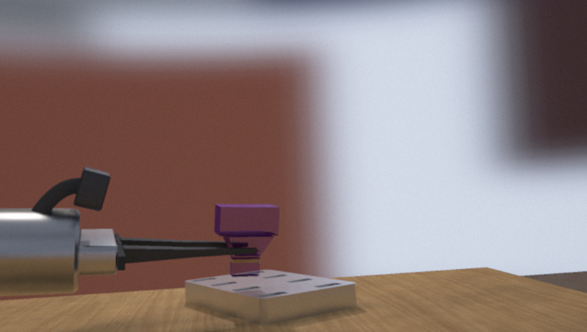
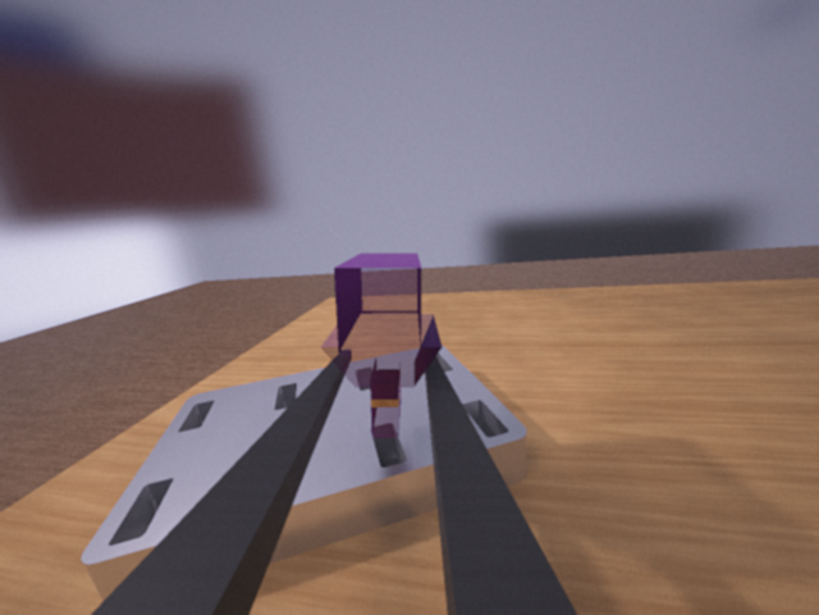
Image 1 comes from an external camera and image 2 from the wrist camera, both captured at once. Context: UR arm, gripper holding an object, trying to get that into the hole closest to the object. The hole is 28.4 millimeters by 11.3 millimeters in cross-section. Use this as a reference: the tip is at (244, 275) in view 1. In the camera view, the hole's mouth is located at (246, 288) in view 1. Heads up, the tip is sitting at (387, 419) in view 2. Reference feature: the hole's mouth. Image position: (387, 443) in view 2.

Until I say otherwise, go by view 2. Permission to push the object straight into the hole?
Not yet. Swing the object's back end 6° left and 3° towards the camera, pivoting on its tip. Turn it 15° counterclockwise, as seen from its back end. Shift the object 1.5 mm left and 2.0 mm away from the camera. Then push it straight in.
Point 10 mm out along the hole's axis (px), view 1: (246, 278)
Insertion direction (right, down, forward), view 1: [0.05, 1.00, -0.05]
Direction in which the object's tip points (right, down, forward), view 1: [-0.04, 1.00, 0.02]
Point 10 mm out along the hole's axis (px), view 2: (384, 424)
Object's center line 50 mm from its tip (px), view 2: (385, 306)
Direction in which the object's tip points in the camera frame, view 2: [0.00, 0.97, 0.23]
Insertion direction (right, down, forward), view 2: [0.10, 0.95, 0.29]
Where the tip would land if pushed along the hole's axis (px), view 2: (391, 445)
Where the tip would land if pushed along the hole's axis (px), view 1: (245, 289)
